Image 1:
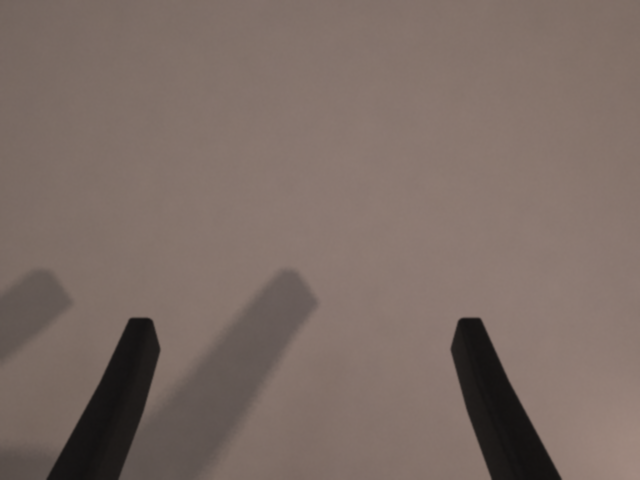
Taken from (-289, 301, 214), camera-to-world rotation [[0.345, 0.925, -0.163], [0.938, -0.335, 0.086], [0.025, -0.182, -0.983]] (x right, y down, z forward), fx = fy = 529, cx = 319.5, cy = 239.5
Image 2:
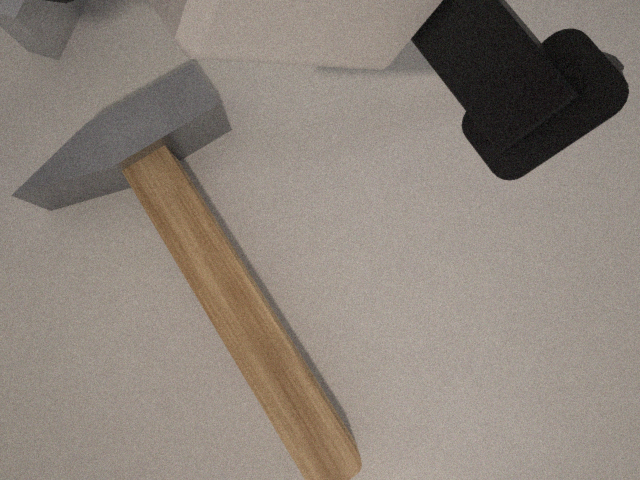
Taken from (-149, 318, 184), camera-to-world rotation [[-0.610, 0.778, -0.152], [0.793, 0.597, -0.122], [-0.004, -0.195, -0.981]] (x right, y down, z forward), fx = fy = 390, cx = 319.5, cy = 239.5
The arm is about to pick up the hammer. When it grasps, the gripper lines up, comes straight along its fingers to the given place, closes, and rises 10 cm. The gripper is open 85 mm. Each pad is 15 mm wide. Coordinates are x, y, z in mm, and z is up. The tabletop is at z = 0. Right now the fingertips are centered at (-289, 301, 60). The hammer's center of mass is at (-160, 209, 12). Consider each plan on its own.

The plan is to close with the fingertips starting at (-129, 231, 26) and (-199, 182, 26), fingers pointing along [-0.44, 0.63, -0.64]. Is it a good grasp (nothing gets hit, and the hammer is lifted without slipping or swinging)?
No

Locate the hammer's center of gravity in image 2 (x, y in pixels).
(151, 154)

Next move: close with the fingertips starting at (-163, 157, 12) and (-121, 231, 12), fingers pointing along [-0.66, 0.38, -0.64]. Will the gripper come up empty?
No.

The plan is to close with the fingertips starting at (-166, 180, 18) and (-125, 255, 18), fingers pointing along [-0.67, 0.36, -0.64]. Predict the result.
It's held firmly, and lifts cleanly.
